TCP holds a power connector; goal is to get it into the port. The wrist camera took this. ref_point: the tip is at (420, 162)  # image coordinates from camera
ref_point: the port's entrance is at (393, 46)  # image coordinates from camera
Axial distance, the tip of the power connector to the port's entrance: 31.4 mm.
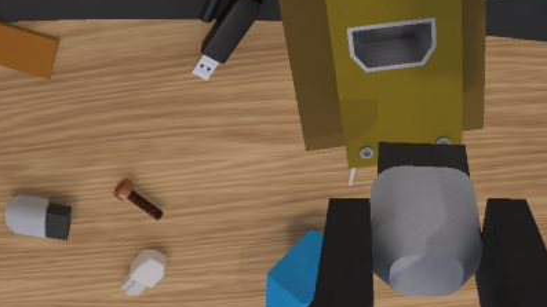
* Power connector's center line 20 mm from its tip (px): (423, 221)
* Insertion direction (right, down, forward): [-0.09, -0.72, 0.69]
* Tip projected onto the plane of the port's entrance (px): (400, 84)
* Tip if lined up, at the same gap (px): (413, 121)
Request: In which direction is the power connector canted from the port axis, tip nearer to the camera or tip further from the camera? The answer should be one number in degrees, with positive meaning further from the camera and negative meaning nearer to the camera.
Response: 6
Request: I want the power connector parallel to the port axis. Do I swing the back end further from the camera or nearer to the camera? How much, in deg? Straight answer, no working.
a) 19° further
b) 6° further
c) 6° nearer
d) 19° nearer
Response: b
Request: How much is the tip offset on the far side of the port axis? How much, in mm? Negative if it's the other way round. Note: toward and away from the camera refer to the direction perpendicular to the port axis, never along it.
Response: 11.8
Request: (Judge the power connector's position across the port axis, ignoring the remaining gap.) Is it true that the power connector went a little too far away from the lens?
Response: Yes
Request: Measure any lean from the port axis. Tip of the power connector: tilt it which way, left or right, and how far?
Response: 6° to the left
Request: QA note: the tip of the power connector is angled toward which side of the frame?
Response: Right
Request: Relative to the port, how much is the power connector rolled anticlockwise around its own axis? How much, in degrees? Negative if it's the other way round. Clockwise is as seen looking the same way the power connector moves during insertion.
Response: -6
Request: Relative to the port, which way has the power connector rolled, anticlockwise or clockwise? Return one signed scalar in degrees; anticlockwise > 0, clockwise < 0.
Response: -6
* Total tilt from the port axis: 9°
